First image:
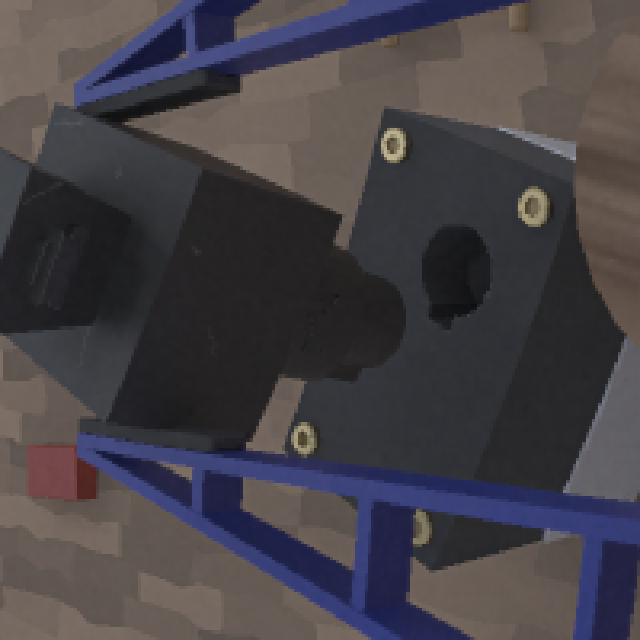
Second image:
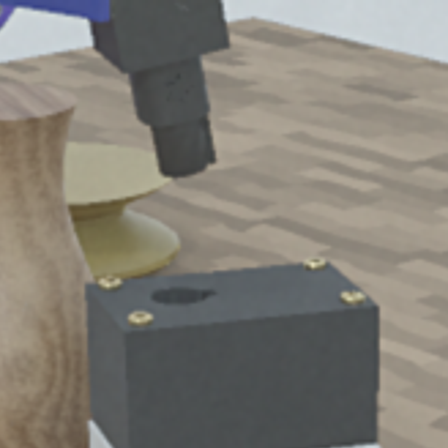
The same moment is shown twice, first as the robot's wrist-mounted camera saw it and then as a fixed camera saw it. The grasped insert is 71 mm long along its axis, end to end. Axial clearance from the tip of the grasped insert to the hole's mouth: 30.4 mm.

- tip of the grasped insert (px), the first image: [372, 322]
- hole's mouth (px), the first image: [454, 270]
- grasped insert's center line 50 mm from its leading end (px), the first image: [114, 259]
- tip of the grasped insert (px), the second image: [184, 169]
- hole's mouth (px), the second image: [178, 295]
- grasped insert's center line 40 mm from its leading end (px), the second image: [155, 16]
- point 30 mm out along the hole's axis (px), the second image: [175, 181]
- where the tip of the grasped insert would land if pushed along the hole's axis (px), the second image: [187, 283]
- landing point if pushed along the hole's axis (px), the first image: [485, 320]

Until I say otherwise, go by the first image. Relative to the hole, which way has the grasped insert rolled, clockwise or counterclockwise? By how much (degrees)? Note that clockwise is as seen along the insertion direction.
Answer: counterclockwise, 1 degree

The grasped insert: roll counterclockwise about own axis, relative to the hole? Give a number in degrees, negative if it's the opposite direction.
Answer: 1

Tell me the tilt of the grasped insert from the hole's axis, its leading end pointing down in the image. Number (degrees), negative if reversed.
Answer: 9

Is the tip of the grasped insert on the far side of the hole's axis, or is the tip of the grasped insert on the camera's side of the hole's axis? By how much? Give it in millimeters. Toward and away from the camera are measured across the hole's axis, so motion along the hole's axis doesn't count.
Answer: camera's side, 6.4 mm

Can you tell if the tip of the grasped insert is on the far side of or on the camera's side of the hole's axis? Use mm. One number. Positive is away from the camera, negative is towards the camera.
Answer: -6.4

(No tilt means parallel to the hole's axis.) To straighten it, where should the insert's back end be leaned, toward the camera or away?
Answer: It should be leaned away from the camera.

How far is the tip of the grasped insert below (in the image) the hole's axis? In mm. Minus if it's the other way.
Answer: 8.0

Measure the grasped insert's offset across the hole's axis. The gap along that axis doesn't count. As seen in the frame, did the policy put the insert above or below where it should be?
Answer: Below

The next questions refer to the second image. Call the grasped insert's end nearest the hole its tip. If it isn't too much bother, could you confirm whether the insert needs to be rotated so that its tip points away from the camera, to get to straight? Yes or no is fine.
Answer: No

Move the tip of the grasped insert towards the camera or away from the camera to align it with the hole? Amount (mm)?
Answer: towards, 9.9 mm

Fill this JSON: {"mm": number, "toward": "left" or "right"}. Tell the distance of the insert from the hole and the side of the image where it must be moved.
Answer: {"mm": 2.4, "toward": "left"}
